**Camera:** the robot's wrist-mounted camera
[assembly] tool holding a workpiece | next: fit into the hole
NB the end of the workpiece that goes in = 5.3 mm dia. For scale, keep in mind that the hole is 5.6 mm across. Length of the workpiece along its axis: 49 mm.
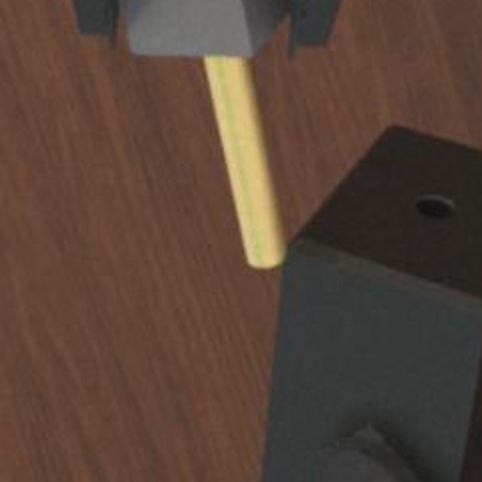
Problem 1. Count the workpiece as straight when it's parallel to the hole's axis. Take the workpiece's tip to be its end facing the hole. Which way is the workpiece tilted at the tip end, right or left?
Right
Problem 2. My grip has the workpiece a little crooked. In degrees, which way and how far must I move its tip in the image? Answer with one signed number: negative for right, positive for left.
14.5°
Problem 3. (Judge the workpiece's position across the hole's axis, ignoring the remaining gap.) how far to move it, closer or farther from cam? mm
farther, 24 mm
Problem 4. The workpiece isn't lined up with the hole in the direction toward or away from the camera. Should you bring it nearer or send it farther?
Farther
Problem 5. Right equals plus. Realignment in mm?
22 mm
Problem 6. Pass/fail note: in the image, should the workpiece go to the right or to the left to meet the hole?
To the right
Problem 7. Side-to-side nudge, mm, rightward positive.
22 mm
